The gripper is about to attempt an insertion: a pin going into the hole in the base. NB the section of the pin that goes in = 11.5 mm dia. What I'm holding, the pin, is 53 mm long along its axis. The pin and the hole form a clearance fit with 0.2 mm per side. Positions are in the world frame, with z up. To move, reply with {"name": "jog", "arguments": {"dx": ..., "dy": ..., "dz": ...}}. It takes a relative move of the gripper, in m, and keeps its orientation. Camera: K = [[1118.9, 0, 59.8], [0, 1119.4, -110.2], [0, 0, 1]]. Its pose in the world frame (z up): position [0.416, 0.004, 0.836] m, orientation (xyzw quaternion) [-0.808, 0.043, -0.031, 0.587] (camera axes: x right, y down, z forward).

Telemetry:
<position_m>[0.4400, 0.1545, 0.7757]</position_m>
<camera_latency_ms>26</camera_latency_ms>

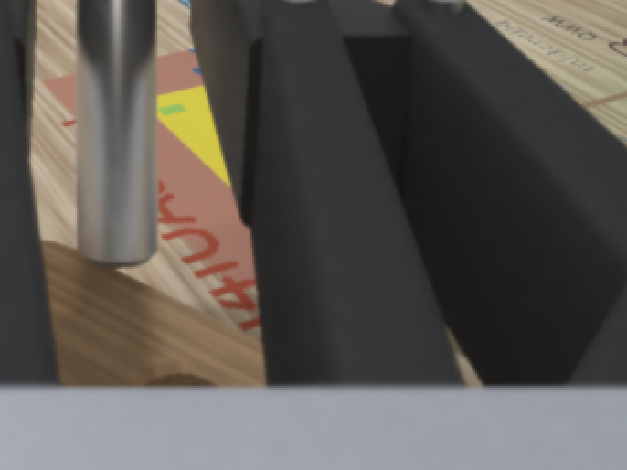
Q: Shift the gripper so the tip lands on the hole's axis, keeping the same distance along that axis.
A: {"name": "jog", "arguments": {"dx": 0.0041, "dy": -0.0262, "dz": 0.0000}}
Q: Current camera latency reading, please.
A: 26 ms
